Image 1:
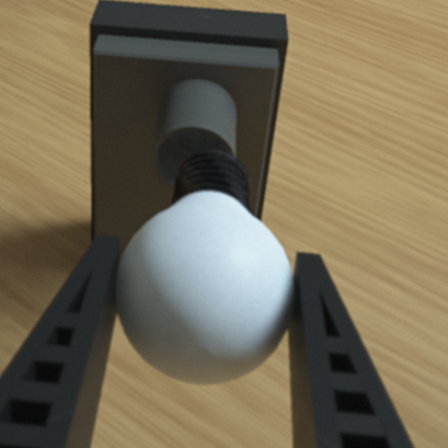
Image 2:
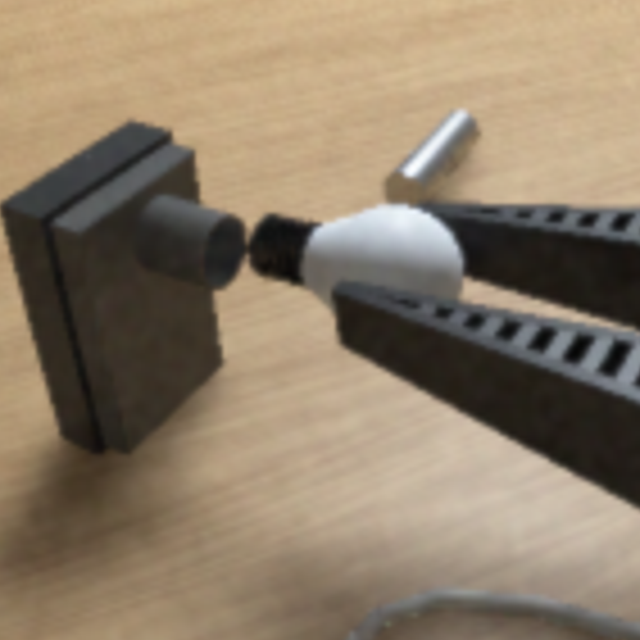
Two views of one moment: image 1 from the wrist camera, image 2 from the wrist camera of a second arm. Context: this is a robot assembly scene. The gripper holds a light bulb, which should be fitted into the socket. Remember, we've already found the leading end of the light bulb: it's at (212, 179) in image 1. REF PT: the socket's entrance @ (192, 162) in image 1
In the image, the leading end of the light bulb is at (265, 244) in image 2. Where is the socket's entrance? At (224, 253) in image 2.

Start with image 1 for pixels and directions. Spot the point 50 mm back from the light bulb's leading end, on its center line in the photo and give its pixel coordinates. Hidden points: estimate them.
(200, 342)
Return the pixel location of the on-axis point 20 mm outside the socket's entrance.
(187, 215)
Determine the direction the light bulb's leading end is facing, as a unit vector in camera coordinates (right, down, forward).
[0.10, -0.50, 0.86]
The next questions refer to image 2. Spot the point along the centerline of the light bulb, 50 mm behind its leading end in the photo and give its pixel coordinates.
(442, 288)
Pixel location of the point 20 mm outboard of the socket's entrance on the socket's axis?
(289, 273)
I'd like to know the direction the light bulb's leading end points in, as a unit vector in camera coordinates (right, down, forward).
[-0.86, -0.20, 0.48]
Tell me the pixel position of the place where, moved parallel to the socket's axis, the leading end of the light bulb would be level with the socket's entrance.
(234, 235)
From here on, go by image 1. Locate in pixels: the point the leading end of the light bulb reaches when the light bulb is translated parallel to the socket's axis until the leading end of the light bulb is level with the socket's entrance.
(213, 154)
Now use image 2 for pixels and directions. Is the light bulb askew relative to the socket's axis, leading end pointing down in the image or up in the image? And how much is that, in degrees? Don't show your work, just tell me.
Down, 2°
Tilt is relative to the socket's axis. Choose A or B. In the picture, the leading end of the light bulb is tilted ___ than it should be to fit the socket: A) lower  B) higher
A
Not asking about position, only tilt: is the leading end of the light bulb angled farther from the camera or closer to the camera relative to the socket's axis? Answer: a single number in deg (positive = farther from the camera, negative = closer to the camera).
+3
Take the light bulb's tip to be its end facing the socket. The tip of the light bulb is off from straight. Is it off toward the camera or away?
away
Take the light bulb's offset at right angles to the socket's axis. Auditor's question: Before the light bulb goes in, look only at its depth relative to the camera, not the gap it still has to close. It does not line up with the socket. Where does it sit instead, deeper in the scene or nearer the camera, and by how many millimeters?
Deeper in the scene, 2.1 mm
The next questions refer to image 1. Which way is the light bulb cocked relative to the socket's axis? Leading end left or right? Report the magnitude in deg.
Right, 1°
